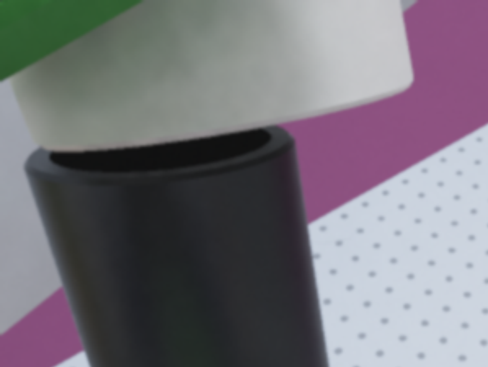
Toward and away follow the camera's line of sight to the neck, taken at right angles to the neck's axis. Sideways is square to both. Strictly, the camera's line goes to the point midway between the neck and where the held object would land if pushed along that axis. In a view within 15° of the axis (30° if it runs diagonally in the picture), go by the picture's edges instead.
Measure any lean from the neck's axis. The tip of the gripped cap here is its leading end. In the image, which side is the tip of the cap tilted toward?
Right

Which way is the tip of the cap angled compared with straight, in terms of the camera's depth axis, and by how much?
Toward the camera, 6°

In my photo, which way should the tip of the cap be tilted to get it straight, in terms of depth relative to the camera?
Away from the camera

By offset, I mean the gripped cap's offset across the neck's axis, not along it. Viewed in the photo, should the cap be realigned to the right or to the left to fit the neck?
Left
